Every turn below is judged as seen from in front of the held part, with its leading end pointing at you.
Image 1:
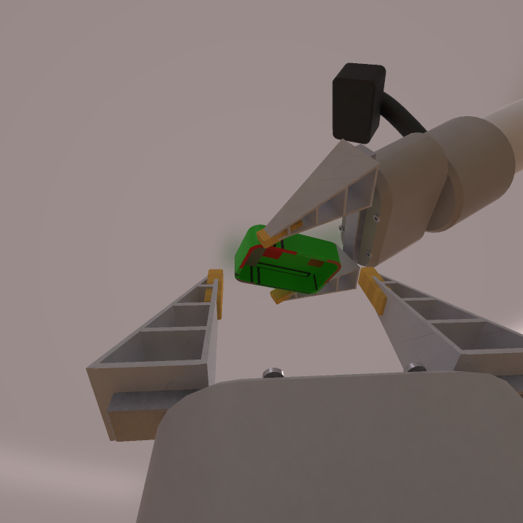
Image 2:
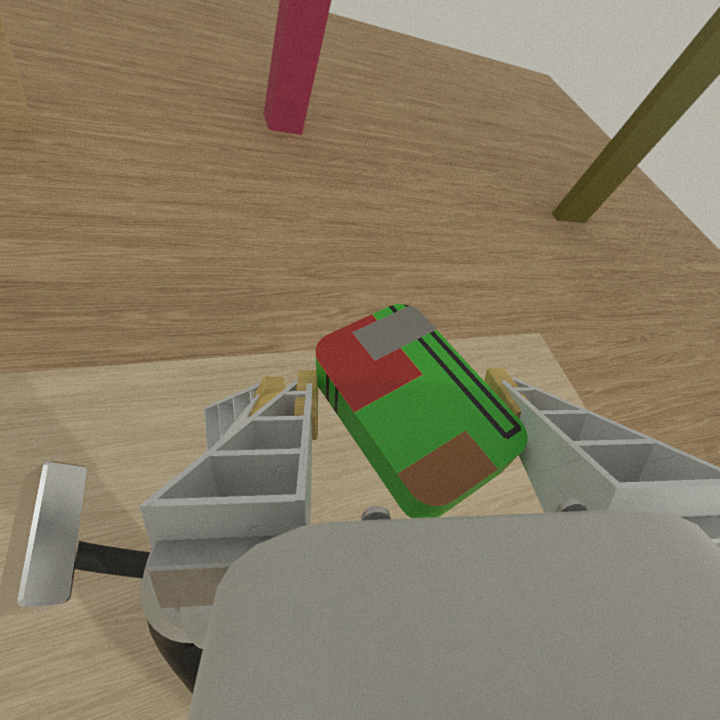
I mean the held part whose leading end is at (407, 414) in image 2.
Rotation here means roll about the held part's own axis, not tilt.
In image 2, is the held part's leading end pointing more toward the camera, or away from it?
away
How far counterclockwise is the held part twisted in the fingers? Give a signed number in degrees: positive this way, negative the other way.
-30
